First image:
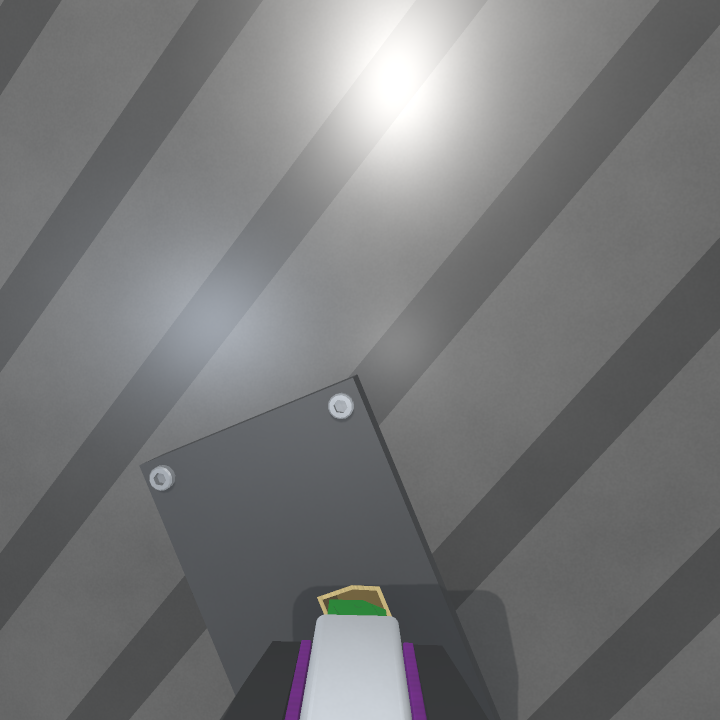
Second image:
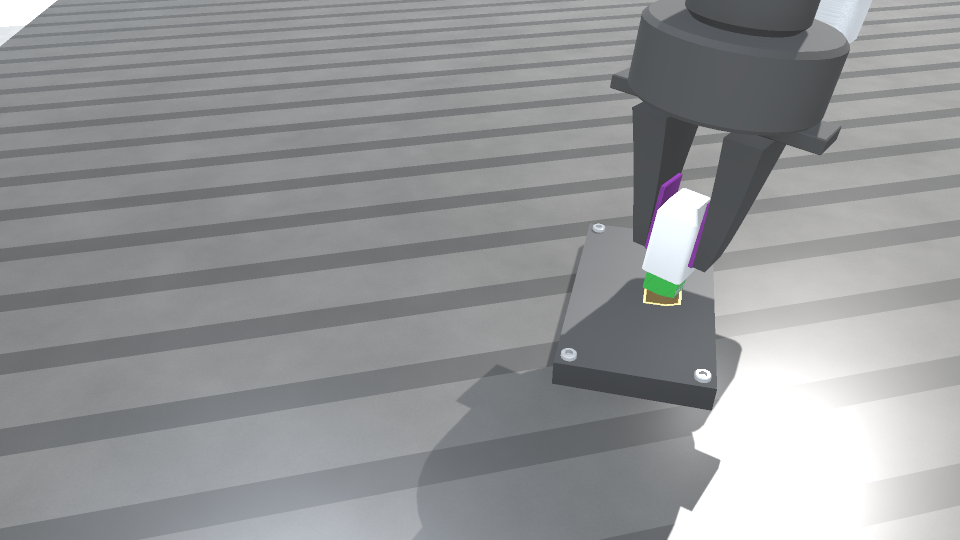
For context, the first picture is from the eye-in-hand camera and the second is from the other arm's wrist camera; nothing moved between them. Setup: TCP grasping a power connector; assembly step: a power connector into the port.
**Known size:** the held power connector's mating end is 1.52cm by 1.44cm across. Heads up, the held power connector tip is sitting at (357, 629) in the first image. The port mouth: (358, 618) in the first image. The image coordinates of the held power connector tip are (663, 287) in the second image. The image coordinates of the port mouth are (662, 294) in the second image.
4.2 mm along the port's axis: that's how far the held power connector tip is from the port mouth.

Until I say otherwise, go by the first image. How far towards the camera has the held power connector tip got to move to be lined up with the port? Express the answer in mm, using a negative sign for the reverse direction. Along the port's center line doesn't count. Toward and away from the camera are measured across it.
0.0
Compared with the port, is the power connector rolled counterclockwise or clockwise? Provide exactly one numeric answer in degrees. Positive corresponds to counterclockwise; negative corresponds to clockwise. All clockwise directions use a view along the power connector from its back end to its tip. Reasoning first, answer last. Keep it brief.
Across its tip, its midline runs from (329, 628) to (385, 630)
Matched to the port, that would run from (331, 639) to (383, 618)
So it's rolled about 23° clockwise
Answer: -23
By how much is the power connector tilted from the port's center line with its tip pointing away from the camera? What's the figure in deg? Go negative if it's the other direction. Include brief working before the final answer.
Tip at (357, 629)
20 mm back along its center line: (356, 695)
If it were straight, that would be at (347, 699)
The difference has a component of 5.0 px towards the camera
At about 4.64 px/mm, that's 5.0 / 4.64 = 1.1 mm
Its back end leans asin(1.1 / 20) = 3° that way, so its tip points away from the camera
Answer: 3
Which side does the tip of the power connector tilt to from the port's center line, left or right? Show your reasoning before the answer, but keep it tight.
Tip at (357, 629)
20 mm back along its center line: (356, 695)
If it were straight, that would be at (347, 699)
The difference has a component of 8.3 px right
At about 4.95 px/mm, that's 8.3 / 4.95 = 1.7 mm
Its back end leans asin(1.7 / 20) = 5° that way, so its tip points left
Answer: Left
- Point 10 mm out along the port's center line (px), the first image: (354, 646)
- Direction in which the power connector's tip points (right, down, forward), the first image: [0.02, -0.01, 1.00]
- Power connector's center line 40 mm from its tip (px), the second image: (686, 211)
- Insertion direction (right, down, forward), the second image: [0.01, 0.83, 0.56]
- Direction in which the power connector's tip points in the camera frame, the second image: [-0.08, 0.82, 0.57]
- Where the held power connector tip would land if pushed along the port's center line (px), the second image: (662, 294)
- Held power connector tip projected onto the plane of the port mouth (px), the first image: (358, 618)
